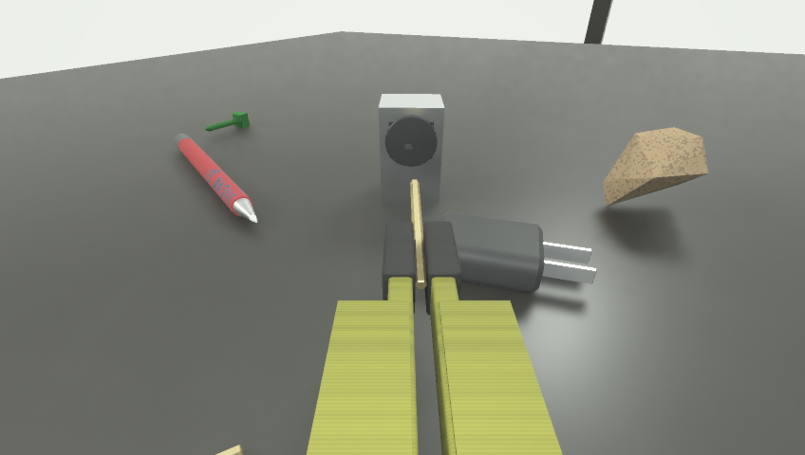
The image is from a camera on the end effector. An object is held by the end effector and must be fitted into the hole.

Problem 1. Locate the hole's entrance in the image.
[408, 147]
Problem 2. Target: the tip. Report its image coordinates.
[414, 182]
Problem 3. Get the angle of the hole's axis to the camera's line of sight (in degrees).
20
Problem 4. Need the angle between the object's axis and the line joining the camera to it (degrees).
26
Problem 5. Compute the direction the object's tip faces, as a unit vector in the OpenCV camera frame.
[0.00, -0.54, 0.84]
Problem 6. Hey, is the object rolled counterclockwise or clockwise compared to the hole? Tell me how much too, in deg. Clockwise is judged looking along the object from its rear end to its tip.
Unclear from this view: probably between 14° clockwise and 21° counterclockwise. I'd look again from closer, or from another side.
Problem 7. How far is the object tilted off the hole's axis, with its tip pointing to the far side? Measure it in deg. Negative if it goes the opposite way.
-1
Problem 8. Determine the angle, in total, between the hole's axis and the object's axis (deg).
1
